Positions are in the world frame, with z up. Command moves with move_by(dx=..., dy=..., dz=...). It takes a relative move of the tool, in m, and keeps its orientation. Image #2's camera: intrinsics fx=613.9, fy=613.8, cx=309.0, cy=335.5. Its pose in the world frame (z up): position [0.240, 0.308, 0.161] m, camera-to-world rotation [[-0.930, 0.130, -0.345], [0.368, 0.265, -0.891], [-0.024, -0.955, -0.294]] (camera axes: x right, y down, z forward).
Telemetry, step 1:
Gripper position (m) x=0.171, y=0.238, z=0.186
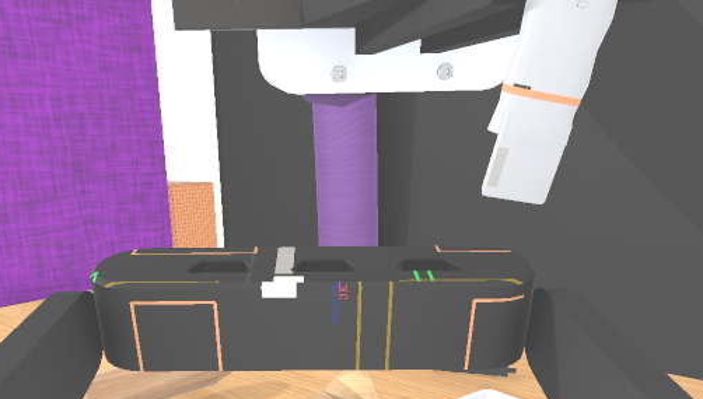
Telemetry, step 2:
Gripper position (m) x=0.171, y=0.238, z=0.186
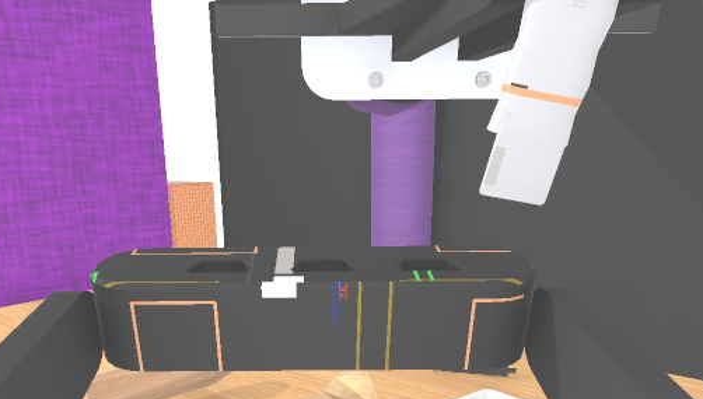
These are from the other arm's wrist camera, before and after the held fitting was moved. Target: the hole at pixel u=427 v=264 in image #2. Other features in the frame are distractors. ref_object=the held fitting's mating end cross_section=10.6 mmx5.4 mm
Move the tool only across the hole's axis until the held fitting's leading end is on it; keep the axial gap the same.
move_by(dx=0.010, dy=-0.006, dz=0.001)
